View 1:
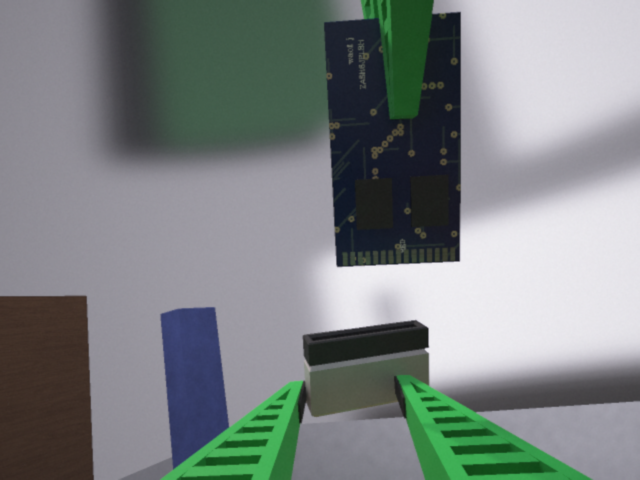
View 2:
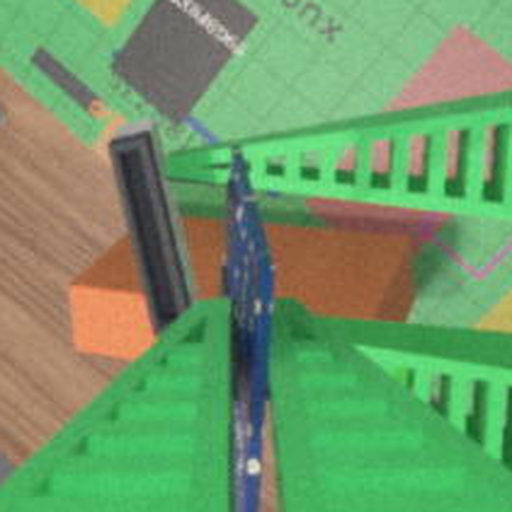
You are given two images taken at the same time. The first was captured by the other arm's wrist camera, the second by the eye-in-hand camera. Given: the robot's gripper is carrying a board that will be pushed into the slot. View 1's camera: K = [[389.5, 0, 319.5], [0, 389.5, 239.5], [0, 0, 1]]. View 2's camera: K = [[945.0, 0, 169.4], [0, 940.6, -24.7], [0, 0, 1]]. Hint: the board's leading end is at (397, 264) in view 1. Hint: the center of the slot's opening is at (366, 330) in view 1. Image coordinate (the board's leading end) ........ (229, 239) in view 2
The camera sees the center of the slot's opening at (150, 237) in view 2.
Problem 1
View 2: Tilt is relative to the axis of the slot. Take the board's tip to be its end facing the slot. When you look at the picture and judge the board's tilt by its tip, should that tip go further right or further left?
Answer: The tip should go further right.
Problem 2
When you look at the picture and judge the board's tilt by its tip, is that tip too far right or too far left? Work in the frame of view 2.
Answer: The tip is too far left.
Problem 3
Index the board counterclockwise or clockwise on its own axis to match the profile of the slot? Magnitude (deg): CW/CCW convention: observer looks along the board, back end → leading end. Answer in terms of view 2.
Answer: counterclockwise, 17 deg
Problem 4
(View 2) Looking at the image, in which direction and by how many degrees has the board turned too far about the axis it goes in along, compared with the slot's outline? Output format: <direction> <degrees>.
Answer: clockwise 17
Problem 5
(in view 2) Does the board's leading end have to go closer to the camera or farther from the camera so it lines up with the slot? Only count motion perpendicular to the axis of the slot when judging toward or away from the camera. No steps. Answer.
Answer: farther
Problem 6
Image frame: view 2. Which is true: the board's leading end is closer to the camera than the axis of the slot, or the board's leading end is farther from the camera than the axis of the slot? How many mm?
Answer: closer, 9 mm
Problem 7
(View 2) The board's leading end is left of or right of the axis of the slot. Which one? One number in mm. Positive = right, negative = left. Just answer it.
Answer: 14
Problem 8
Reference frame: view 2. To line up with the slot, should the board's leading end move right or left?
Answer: left
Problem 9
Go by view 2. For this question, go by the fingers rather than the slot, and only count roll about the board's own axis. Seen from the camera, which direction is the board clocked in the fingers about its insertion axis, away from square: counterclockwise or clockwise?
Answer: clockwise
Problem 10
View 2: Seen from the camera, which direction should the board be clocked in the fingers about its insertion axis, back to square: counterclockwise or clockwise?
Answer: counterclockwise
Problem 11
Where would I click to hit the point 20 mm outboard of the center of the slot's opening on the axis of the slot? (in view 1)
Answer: (364, 267)
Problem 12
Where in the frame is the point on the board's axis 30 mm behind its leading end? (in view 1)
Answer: (394, 148)
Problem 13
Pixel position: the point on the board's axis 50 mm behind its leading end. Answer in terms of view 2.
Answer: (250, 374)
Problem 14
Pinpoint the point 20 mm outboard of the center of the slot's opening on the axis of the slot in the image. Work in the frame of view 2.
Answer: (140, 271)
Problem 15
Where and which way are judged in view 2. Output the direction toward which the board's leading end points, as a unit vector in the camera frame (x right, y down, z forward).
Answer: [0.02, -0.03, 1.00]
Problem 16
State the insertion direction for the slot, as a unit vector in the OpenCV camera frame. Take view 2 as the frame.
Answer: [0.06, -0.02, 1.00]
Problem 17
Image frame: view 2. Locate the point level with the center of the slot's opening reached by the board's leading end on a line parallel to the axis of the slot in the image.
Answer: (229, 203)
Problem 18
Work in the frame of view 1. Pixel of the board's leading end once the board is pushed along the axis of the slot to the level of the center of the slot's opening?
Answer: (399, 348)
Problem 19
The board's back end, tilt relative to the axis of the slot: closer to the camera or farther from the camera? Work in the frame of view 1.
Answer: closer
